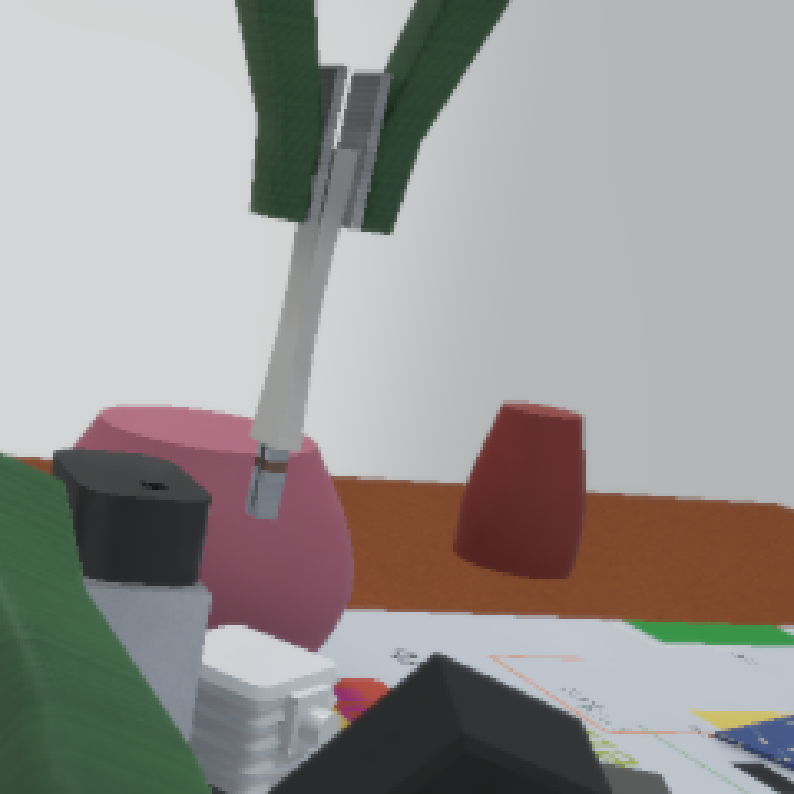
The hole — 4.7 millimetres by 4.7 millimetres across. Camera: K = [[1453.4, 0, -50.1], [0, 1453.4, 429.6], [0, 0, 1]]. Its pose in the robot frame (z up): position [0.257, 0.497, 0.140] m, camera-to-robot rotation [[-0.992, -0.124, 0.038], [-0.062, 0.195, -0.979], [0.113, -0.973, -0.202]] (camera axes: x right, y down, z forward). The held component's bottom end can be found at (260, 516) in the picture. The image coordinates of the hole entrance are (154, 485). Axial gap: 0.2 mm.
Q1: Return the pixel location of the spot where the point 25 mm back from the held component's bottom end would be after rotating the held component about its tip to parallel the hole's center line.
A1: (282, 381)
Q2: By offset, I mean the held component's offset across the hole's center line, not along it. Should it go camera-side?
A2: No.
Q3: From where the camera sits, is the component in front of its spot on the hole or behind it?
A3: in front
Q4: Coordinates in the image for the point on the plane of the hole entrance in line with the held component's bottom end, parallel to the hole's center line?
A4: (260, 517)
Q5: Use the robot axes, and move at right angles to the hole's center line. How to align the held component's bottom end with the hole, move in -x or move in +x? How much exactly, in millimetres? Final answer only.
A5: 18 mm +x
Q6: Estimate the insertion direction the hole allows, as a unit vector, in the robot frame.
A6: [0.00, 0.00, -1.00]
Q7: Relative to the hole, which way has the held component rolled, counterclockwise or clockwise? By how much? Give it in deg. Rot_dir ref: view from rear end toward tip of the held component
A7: Hard to tell from this view: probably between 13° clockwise and 52° counterclockwise. I'd look again from closer, or from another side.
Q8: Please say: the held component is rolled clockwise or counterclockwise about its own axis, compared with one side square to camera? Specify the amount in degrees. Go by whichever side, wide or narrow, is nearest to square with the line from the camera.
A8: Hard to tell from this view: somewhere between 22° clockwise and 43° counterclockwise. A closer look or another angle would help.
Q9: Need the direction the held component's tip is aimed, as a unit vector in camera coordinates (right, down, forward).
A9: [-0.14, 0.97, 0.22]
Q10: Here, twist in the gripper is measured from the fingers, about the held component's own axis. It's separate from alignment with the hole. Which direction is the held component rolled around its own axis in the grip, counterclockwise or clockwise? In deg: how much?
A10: Unclear from this view: somewhere between 47° clockwise and 19° counterclockwise. I'd look again from closer, or from another side.
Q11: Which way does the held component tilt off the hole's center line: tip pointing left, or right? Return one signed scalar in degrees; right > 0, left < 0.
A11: -2
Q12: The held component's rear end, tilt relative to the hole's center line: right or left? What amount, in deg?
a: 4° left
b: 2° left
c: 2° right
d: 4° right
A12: c
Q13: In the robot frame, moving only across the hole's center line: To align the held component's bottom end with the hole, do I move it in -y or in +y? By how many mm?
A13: Hard to tell from this view: somewhere between 25 mm -y and 13 mm -y. I'd look again from closer, or from another side.
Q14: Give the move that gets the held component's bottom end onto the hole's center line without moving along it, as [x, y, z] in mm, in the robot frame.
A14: [18.1, -14.9, 0.0]
